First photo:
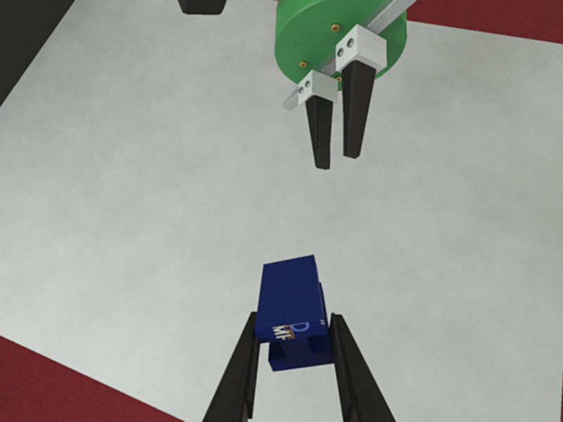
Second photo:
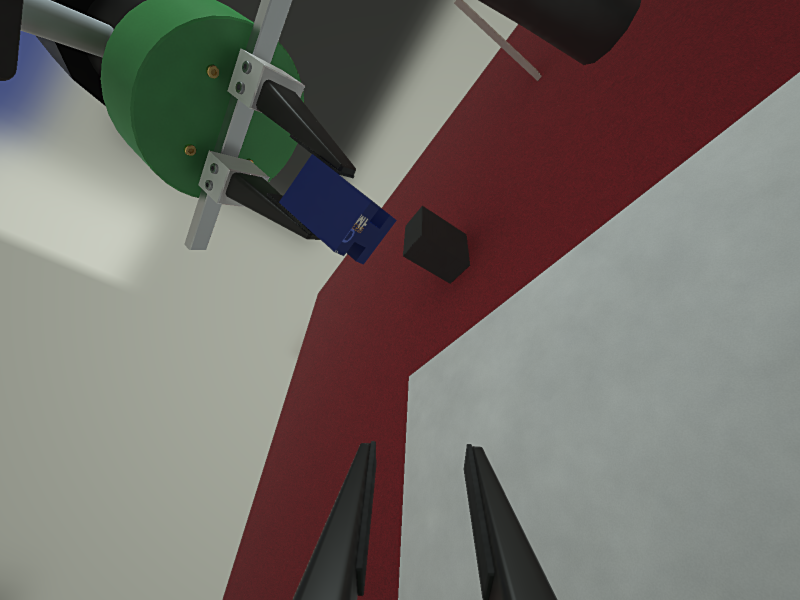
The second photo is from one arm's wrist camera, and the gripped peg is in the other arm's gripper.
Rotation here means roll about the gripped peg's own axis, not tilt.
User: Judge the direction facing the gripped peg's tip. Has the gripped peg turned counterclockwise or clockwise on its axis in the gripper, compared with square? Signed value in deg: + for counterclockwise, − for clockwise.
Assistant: -15

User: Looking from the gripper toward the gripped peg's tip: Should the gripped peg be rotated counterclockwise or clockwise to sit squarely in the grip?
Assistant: Clockwise

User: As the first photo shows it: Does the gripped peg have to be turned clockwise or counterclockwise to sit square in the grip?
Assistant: Clockwise

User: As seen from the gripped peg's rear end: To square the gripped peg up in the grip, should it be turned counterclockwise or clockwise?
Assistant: Clockwise
